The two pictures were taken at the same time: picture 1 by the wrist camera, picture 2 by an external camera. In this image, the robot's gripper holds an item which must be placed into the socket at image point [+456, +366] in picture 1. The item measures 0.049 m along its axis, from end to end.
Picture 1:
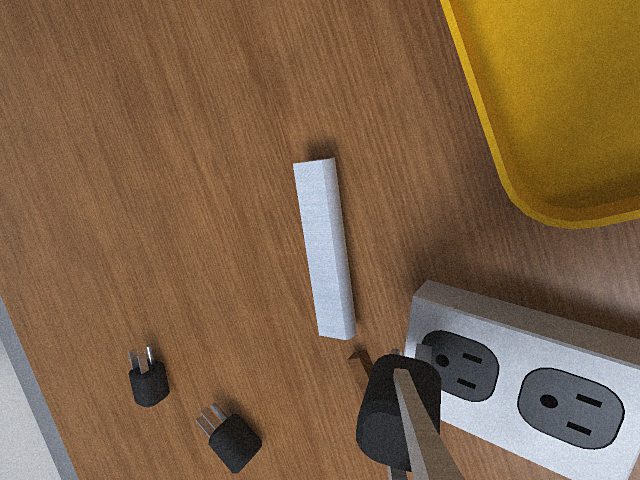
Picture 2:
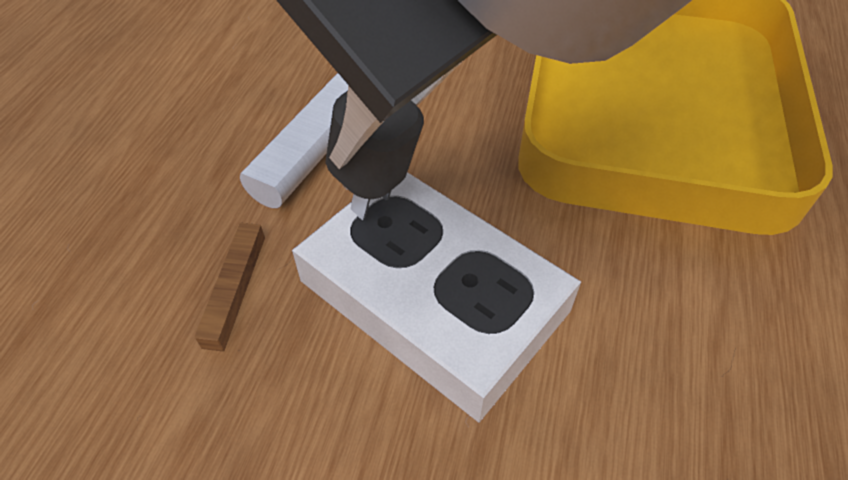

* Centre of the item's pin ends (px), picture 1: (409, 356)
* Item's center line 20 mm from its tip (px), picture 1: (404, 385)
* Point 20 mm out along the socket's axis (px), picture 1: (442, 394)
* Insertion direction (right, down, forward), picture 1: [0.54, -0.26, 0.80]
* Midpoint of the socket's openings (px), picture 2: (396, 230)
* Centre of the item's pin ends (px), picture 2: (359, 195)
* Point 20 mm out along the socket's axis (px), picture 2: (394, 193)
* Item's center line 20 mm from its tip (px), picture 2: (367, 164)
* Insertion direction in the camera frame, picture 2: [0.00, 0.62, 0.79]
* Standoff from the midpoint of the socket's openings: 5.6 mm
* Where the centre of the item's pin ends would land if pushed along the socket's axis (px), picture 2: (361, 205)
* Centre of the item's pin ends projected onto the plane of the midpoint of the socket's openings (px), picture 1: (414, 349)

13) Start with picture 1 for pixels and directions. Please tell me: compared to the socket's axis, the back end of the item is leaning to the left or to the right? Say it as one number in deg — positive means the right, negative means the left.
14

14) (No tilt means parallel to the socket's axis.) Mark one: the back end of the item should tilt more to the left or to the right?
left

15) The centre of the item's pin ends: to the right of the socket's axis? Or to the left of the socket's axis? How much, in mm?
17.6 mm left

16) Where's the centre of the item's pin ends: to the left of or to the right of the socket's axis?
Left

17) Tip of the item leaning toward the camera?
No

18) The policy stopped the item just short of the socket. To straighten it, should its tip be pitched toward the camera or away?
Its tip should be pitched toward the camera.

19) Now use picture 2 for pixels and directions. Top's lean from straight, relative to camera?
10° toward the camera.

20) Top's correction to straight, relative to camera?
10° away from the camera.

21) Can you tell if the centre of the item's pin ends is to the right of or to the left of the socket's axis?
Left

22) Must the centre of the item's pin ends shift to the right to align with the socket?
Yes
